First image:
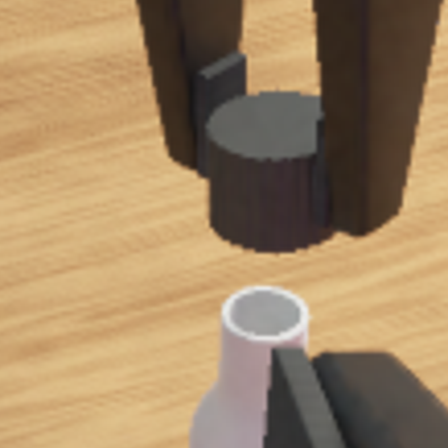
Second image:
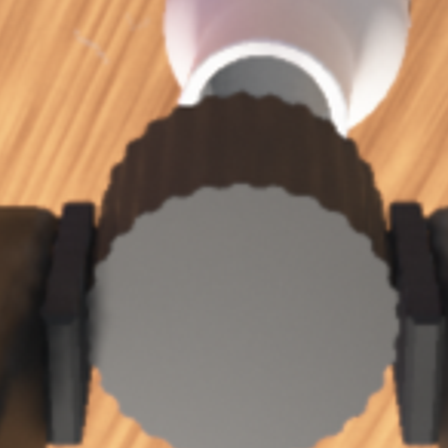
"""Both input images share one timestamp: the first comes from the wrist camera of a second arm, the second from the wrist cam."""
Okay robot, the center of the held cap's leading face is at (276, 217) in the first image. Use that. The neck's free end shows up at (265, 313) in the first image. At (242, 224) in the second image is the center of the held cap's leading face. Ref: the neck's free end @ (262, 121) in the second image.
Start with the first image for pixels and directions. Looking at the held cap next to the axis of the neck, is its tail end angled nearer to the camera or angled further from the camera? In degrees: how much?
further, 5 deg
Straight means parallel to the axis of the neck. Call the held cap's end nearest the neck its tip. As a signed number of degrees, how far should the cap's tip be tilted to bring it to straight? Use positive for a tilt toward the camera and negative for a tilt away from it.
-5°
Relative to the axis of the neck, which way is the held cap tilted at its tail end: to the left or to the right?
left
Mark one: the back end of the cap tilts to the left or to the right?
left
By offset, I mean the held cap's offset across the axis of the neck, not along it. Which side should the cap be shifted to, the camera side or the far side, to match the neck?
The camera side, 1 mm.
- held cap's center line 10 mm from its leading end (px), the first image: (276, 157)
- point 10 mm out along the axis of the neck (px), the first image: (268, 261)
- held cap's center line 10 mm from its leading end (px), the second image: (242, 289)
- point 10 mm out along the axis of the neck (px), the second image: (251, 168)
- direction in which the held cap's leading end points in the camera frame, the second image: [0.00, -0.45, 0.89]
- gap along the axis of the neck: 17 mm
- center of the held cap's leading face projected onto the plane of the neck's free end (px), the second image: (262, 138)
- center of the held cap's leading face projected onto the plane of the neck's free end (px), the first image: (270, 308)
